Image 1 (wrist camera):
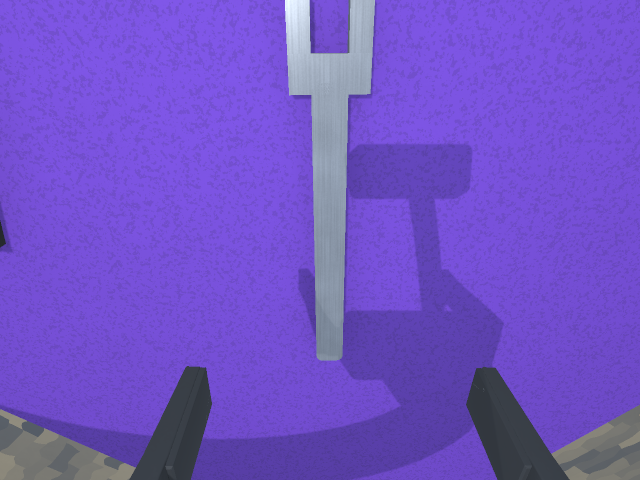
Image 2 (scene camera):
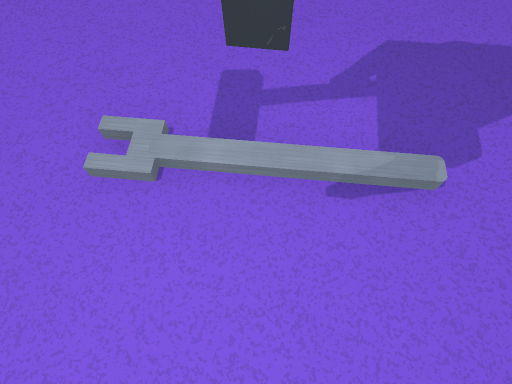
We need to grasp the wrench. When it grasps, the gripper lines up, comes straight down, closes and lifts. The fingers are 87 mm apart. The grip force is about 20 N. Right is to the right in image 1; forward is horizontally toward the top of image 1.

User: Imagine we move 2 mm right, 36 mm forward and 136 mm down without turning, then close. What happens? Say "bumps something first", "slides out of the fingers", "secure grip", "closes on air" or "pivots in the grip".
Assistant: secure grip

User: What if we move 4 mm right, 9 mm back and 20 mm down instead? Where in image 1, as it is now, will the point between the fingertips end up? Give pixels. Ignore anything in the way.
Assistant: [348, 360]

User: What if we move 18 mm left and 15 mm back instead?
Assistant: [288, 415]
